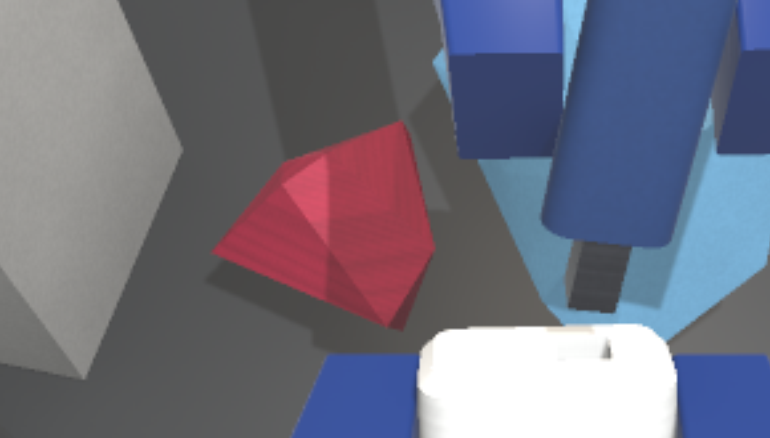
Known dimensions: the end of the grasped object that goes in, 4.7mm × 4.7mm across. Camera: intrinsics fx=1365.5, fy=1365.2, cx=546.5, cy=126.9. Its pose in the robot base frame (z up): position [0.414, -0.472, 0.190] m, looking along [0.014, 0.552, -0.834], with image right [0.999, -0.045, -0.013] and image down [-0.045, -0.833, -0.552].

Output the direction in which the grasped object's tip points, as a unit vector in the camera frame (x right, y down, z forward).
[-0.18, 0.86, 0.49]

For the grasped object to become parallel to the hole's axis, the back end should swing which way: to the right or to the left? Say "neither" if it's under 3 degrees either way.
left

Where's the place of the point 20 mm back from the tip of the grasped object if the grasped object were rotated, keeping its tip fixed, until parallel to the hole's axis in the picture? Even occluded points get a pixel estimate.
(588, 100)

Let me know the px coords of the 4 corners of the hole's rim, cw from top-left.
(554, 338), (608, 336), (612, 359), (557, 360)

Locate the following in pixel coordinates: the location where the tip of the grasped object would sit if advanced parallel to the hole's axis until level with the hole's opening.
(588, 346)

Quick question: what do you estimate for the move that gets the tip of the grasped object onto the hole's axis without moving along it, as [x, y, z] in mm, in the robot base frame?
[-0.6, -0.3, 0.3]

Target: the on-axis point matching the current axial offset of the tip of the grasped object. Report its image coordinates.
(583, 299)

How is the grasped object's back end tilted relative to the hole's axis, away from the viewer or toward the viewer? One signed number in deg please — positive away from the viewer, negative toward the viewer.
-14.8

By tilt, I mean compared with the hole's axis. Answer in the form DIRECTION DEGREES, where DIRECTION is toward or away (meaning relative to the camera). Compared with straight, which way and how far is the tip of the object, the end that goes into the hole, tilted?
away 14.8

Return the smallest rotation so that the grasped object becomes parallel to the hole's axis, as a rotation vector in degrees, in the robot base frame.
[-15, -8, 7]

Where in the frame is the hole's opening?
(583, 348)

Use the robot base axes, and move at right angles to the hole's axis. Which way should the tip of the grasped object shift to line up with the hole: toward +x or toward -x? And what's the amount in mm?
0.6 mm -x

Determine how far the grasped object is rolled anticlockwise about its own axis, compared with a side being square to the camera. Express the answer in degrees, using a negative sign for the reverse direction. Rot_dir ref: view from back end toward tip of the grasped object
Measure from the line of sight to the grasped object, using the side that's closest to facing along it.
13.4

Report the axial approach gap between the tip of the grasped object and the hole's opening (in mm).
5.2

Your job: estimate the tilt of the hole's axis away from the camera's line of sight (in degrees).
66.2
